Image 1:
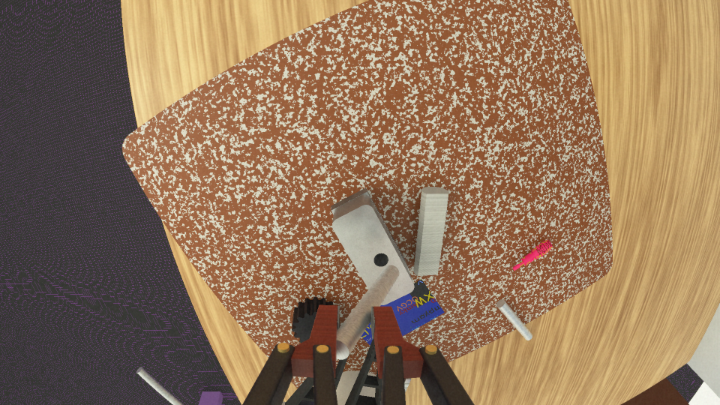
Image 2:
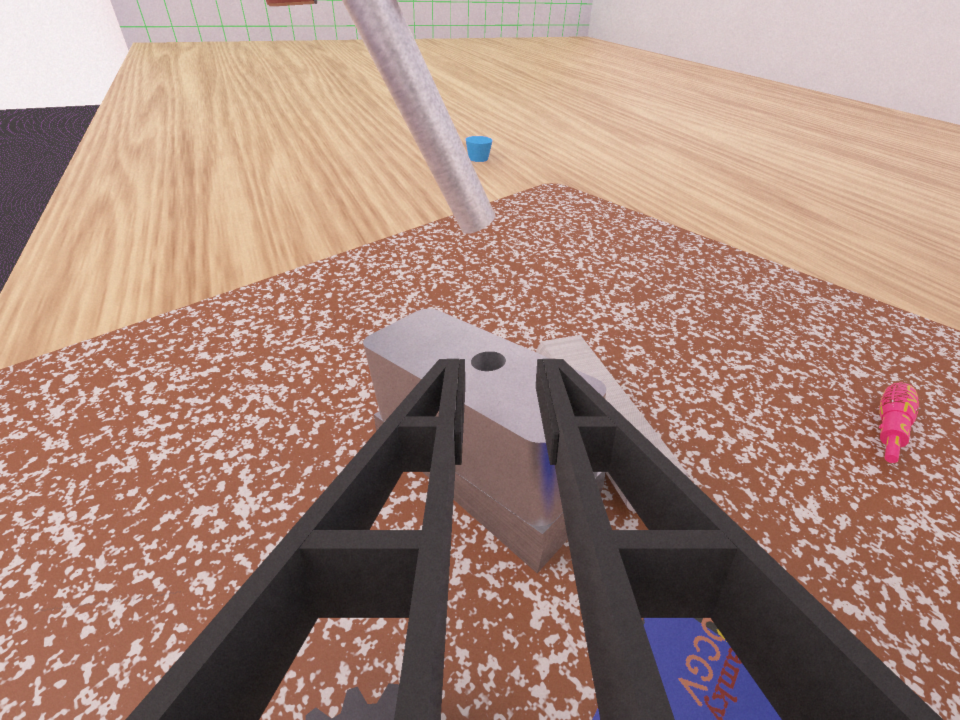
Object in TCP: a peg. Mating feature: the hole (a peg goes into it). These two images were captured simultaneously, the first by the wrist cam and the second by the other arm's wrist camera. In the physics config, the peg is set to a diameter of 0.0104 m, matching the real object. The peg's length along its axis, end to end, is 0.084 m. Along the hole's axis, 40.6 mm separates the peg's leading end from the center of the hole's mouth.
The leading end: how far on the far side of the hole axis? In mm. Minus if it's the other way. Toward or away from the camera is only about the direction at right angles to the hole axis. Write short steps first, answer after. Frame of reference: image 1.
Image 1: leading end at (391, 272), hole at (381, 260)
Image 2: leading end at (478, 222), hole at (488, 361)
Let g be the gap along the axis, d the offset away from image 1's camera, and s the offset to the right in image 1
s ≈ 4.7 mm
In image 1 it looks 9.1 mm out along the axis: 0.41 g + 0.91 d - 0.02 s = 9.1
In image 2 it looks 38.9 mm out along the axis: 0.83 g - 0.49 d + 0.29 s = 38.9
Solving: g = 40.4 mm, d = -8.1 mm
Answer: -8.1
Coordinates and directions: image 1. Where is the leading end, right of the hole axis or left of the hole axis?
Right
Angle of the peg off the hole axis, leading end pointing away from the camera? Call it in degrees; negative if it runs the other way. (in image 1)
+7
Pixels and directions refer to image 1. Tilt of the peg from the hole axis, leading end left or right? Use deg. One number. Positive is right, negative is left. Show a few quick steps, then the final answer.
Leading end at (391, 272)
50 mm back along its center line: (364, 311)
If it were straight, that would be at (402, 315)
The difference has a component of 35.8 px left
At about 2.01 px/mm, that's 35.8 / 2.01 = 17.8 mm
Its tail end leans asin(17.8 / 50) = 21° that way, so its leading end points right
Answer: +21
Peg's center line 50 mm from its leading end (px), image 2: (382, 27)
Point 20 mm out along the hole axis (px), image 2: (484, 303)
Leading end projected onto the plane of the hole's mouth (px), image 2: (486, 344)
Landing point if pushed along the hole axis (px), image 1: (384, 248)
